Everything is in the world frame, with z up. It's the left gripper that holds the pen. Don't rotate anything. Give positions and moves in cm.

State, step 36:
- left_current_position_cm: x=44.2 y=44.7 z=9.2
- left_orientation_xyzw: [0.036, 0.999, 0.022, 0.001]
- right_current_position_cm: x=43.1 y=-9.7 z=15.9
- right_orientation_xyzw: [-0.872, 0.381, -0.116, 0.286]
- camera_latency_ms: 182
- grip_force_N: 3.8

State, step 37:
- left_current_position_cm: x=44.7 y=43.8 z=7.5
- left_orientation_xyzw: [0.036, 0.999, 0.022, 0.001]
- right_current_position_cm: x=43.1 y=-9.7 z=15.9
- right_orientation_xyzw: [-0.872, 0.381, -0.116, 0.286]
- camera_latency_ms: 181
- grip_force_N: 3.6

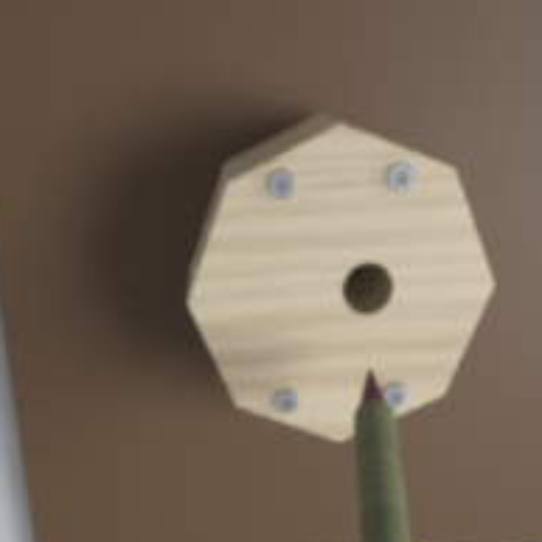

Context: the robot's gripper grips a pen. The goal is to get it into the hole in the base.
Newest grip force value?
3.6 N
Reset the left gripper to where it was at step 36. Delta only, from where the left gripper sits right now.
x=-0.5 y=0.9 z=1.7
